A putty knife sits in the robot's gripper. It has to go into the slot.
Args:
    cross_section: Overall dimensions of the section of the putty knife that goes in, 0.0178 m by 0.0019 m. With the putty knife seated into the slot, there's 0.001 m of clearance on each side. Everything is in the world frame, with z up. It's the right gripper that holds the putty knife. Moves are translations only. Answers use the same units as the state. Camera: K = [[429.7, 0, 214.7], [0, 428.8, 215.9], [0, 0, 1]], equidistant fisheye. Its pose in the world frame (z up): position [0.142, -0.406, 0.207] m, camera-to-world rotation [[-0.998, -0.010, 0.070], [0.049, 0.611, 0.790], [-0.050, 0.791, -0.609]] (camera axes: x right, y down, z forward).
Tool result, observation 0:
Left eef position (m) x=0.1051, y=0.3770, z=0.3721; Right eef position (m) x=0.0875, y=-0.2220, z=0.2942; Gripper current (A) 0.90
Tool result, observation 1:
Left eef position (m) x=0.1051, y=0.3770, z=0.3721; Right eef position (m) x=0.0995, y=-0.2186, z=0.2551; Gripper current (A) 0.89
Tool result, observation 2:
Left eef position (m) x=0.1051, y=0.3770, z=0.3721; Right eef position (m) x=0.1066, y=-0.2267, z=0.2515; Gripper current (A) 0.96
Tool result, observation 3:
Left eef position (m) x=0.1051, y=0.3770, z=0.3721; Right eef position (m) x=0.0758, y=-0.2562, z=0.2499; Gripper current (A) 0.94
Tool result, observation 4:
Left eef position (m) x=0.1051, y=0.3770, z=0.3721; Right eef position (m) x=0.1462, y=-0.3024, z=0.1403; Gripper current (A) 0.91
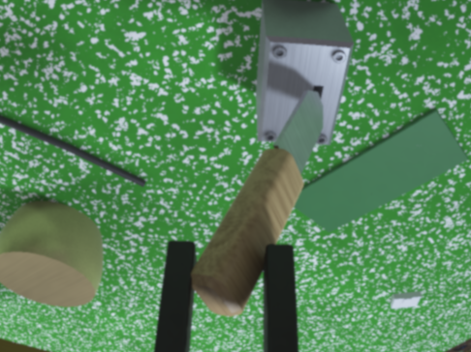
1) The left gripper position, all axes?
x=0.1051, y=0.3770, z=0.3721
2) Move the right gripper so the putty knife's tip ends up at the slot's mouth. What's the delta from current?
x=0.0007, y=0.0056, z=-0.0034
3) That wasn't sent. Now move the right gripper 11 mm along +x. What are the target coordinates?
x=0.1572, y=-0.3024, z=0.1403
